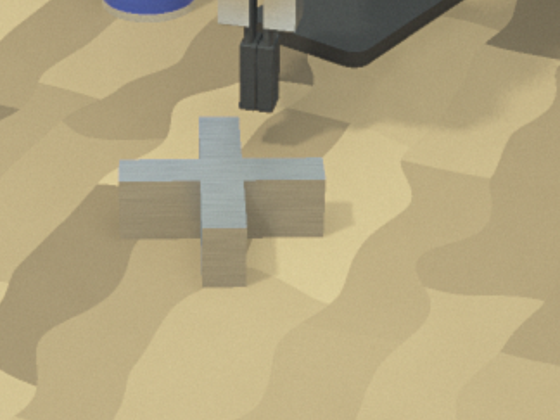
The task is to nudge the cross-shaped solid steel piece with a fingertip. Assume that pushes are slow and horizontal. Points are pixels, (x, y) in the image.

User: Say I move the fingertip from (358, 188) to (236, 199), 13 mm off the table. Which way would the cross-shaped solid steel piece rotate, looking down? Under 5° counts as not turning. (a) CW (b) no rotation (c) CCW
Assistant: b

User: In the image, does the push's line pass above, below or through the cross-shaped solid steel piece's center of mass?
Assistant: Through it

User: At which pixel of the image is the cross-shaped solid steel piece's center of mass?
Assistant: (221, 198)

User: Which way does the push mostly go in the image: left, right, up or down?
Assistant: left
